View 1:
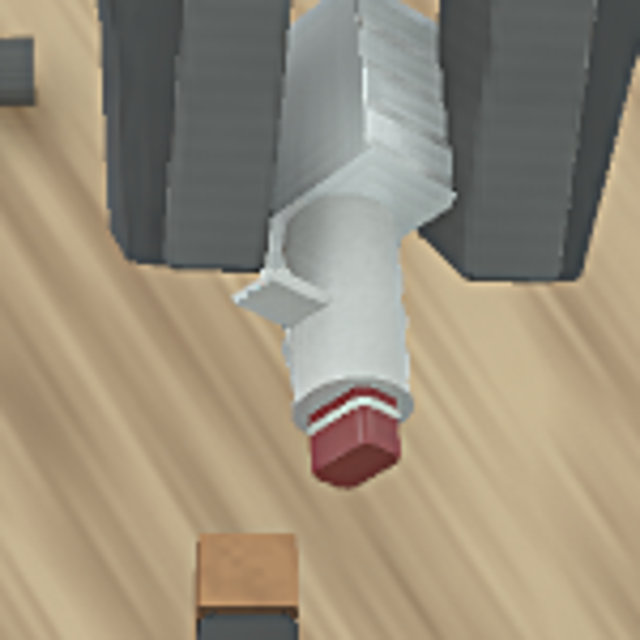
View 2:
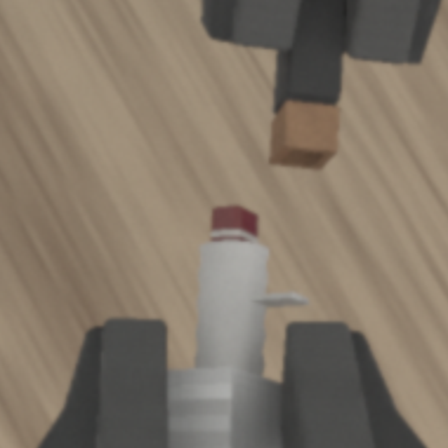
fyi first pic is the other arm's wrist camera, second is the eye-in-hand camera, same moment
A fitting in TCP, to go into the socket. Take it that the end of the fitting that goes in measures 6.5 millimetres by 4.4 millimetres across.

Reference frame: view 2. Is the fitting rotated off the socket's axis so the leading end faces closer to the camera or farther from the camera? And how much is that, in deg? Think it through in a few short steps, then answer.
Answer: If it were straight, the fitting would be seen about 76° from end-on
It's seen about 76° from end-on
Its rear end leans 76 - 76 = 0°
Final answer: 0 degrees
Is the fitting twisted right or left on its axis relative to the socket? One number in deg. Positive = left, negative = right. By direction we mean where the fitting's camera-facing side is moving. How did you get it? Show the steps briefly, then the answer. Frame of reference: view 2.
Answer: Across its leading end, its midline runs from (220, 213) to (250, 210)
Matched to the socket, that would run from (218, 210) to (252, 213)
So it's rolled about 39° left
Final answer: 39
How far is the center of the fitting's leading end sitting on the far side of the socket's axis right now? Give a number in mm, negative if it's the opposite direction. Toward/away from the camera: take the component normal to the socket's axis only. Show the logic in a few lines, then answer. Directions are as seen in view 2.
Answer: View 2: leading end at (235, 211), socket at (302, 158)
View 1: leading end at (356, 467), socket at (244, 565)
Let g be the gap along the axis, d the offset away from view 2's camera, and s the offset to the right in view 2
s ≈ -8.2 mm
In view 2 it looks 7.3 mm out along the axis: 0.96 g + 0.28 d + 0.01 s = 7.3
In view 1 it looks 7.2 mm out along the axis: 0.87 g - 0.48 d + 0.13 s = 7.2
Solving: g = 8.3 mm, d = -2.1 mm
Final answer: -2.1
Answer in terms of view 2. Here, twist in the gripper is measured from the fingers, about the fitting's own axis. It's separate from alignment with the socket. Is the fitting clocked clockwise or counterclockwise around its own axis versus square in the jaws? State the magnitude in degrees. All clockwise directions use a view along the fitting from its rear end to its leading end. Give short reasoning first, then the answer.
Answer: Across its leading end, its midline runs from (220, 213) to (250, 210)
Square in the fingers, that would run from (218, 211) to (252, 212)
So it's rolled about 31° counterclockwise
Final answer: 31 degrees counterclockwise
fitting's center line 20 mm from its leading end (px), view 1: (341, 246)
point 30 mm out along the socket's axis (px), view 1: (240, 231)
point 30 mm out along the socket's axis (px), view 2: (287, 383)
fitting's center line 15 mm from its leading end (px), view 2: (231, 325)
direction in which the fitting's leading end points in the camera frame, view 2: [0.05, -0.99, 0.15]
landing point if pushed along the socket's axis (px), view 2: (240, 150)
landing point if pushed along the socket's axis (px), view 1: (359, 563)
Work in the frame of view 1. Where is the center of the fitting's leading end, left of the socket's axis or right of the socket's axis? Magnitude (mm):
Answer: 8.4 mm right
